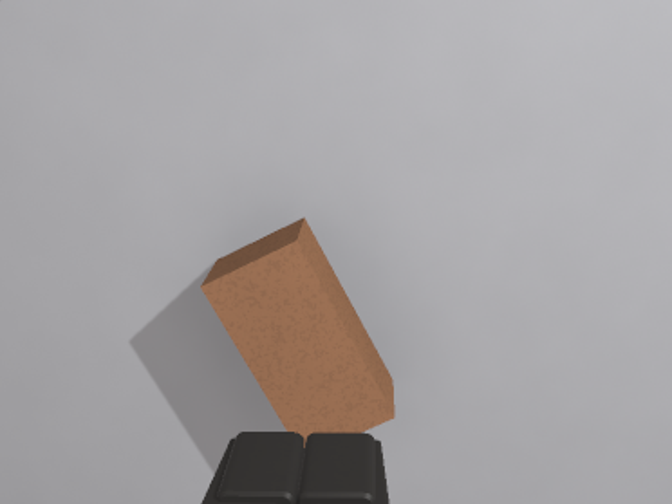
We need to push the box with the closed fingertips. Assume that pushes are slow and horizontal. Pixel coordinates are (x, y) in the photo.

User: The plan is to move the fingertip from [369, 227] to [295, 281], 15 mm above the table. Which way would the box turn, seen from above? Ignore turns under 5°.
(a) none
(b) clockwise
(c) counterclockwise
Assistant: c
